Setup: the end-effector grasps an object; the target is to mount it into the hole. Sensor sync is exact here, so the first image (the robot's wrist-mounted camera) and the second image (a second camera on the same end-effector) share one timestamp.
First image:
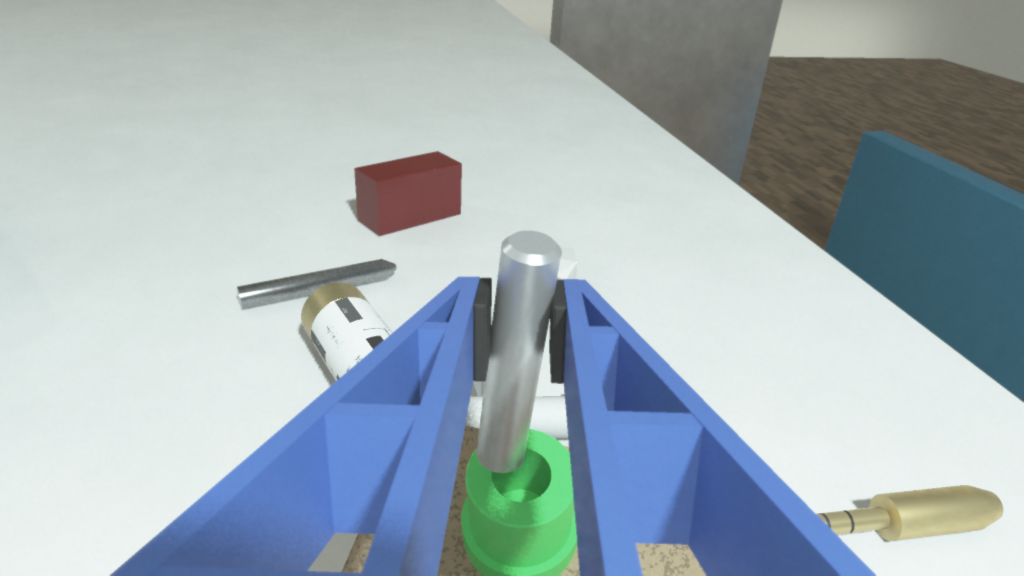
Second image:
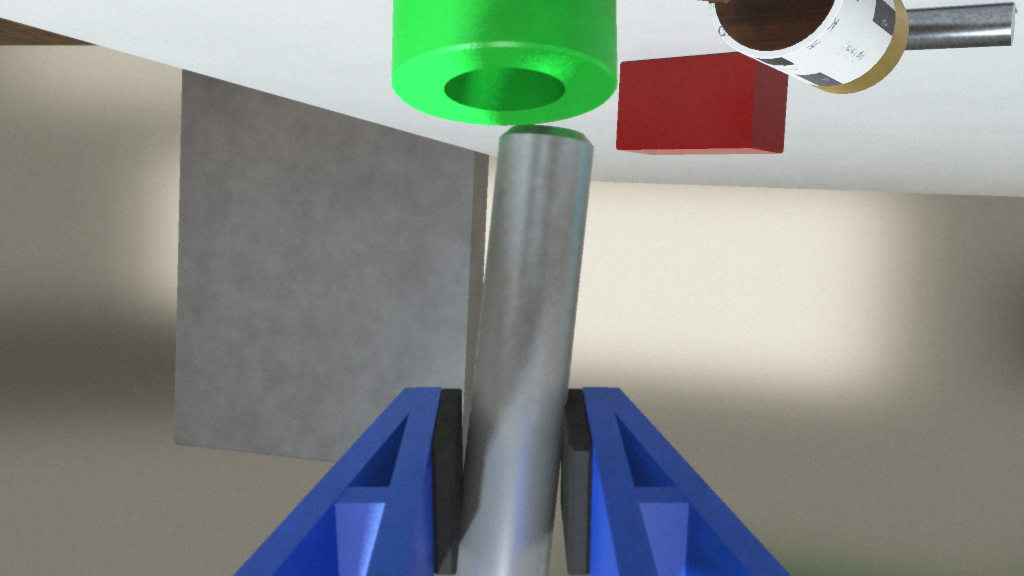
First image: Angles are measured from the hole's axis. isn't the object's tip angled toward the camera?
yes
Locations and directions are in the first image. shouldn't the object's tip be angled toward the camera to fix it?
no
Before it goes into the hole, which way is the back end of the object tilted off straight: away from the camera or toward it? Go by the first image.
The back end is tilted 9° away from the camera.
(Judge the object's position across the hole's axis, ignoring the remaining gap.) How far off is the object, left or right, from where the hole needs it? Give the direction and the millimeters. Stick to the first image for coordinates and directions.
5.0 mm left
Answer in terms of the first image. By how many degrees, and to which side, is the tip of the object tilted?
6° to the left
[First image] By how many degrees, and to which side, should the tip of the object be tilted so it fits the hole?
6° to the right
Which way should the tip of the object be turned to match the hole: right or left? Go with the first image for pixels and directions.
Right
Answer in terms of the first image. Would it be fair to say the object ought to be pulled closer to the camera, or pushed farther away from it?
pulled
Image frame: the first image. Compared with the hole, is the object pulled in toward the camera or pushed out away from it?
Pushed out
